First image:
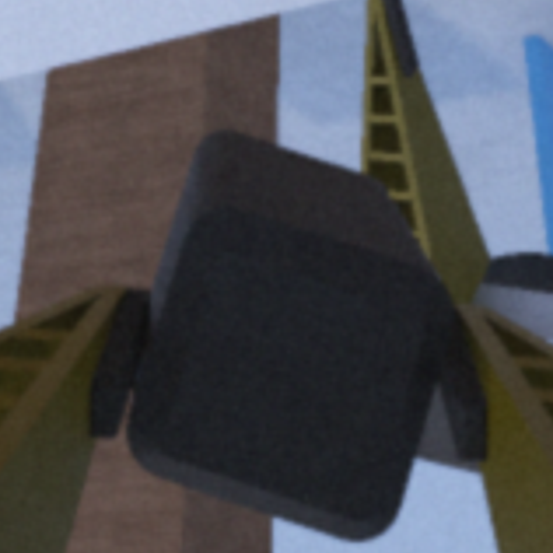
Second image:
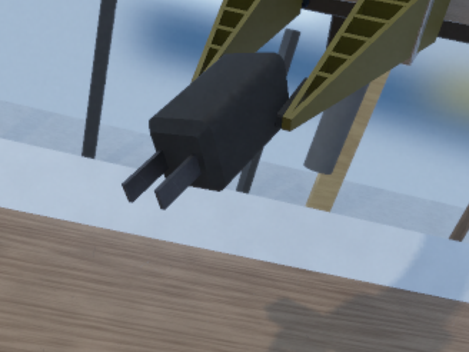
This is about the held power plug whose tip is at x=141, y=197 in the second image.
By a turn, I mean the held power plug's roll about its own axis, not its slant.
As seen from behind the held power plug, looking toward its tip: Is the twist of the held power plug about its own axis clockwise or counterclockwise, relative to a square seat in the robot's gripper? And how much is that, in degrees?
Clockwise, 15.9 deg
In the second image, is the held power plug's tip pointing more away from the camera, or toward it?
Toward
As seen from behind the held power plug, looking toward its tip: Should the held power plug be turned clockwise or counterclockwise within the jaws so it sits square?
Counterclockwise
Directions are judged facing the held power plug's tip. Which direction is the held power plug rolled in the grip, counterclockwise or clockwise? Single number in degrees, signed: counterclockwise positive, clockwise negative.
15.9
